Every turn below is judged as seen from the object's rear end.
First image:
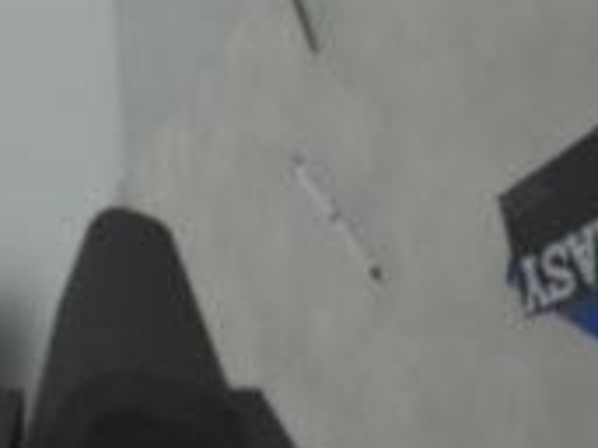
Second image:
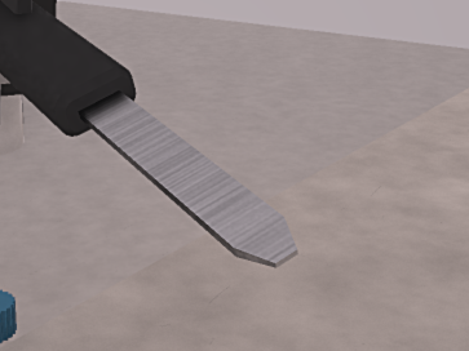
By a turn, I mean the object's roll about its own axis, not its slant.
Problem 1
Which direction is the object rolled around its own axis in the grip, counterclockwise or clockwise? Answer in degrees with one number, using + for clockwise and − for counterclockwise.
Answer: +20
